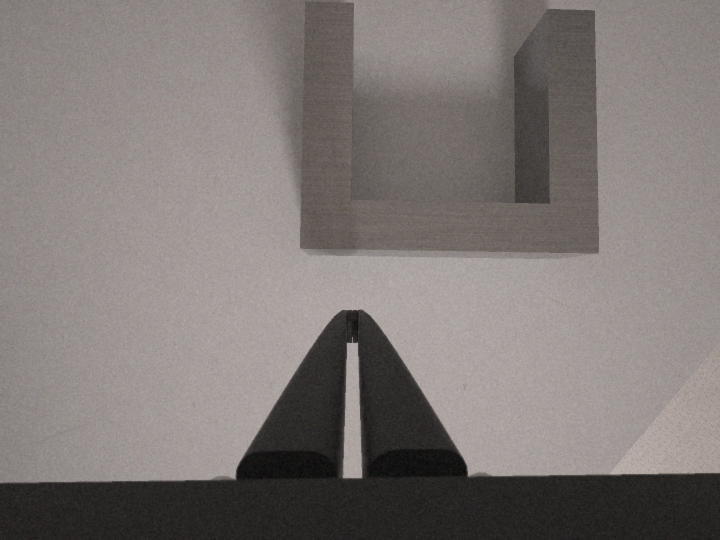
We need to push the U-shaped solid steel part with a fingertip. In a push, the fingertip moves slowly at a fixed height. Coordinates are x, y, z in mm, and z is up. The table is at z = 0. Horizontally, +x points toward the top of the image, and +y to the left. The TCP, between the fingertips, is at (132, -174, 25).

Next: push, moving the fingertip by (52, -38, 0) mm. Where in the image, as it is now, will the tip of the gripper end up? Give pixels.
(432, 212)

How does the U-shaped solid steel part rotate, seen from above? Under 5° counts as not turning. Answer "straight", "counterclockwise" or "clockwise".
straight

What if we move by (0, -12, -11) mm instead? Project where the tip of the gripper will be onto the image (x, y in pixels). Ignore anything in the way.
(376, 318)

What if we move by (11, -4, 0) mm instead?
(360, 297)

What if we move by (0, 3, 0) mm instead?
(345, 320)

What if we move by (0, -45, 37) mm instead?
(475, 330)
